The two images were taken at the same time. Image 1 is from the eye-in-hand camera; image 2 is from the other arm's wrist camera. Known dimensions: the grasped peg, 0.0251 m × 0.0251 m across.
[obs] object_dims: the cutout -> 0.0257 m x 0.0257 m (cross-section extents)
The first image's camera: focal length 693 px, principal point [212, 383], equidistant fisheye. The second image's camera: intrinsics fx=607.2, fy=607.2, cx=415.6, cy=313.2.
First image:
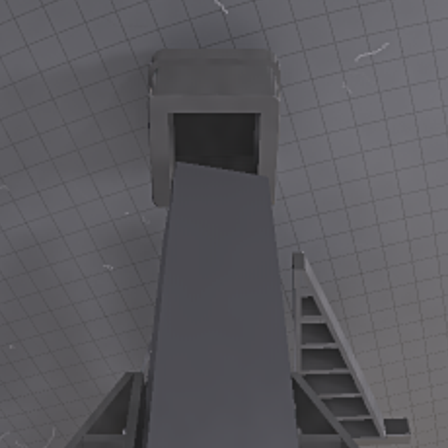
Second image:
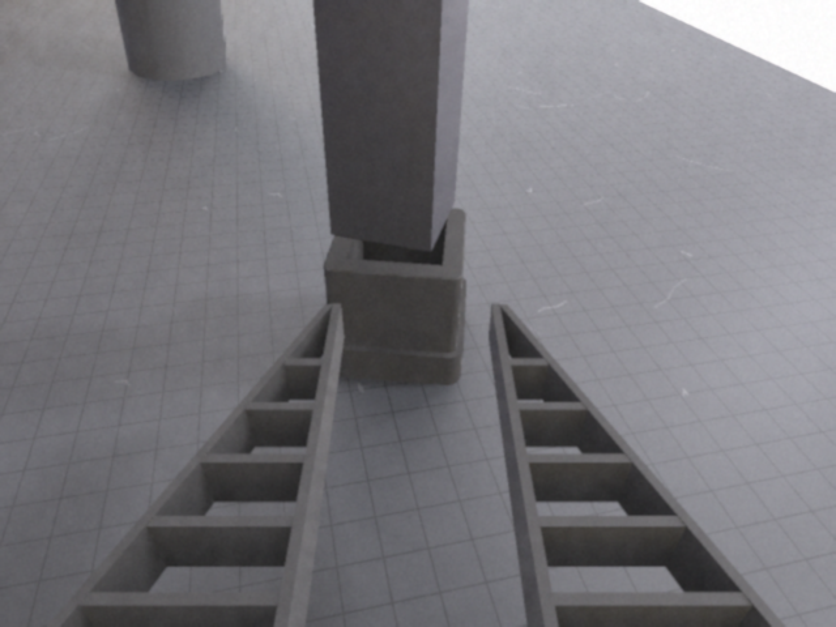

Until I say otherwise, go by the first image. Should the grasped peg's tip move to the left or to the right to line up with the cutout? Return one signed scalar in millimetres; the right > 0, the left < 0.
0
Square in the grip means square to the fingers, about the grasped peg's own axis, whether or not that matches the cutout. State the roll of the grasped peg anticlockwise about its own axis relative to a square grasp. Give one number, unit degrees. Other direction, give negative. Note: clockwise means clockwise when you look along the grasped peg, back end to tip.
-10
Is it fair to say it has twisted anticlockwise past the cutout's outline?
No
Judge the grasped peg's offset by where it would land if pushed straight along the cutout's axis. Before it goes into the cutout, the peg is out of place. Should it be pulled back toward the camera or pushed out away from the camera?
Pulled back
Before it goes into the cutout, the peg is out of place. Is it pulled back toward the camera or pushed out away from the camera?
Pushed out
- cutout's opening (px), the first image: [214, 153]
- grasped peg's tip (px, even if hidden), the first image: [214, 206]
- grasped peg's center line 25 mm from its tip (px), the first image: [213, 256]
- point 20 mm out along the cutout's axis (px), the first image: [213, 186]
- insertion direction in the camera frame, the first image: [0.01, -0.71, 0.71]
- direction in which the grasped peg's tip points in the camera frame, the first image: [0.01, -0.71, 0.71]
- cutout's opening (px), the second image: [399, 236]
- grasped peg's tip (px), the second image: [395, 220]
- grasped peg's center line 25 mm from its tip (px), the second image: [395, 124]
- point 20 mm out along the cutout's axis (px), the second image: [400, 170]
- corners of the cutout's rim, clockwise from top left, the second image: [361, 210], [447, 216], [442, 265], [346, 258]
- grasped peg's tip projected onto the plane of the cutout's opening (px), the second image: [395, 258]
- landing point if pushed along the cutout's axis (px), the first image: [214, 186]
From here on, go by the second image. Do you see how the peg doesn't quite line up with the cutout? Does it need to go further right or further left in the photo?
It needs to go further right.
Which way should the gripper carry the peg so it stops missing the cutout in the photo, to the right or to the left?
It should carry it to the right.
